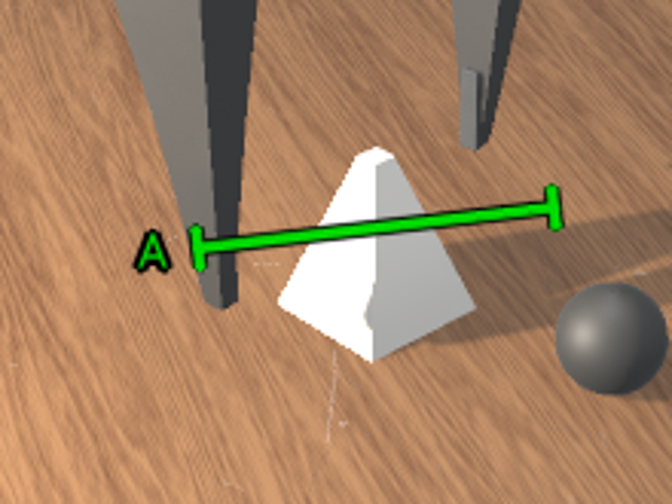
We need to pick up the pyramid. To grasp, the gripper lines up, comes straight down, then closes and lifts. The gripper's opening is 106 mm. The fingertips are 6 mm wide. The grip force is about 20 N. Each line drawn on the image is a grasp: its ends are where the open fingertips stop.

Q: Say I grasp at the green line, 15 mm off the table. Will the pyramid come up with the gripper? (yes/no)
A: no
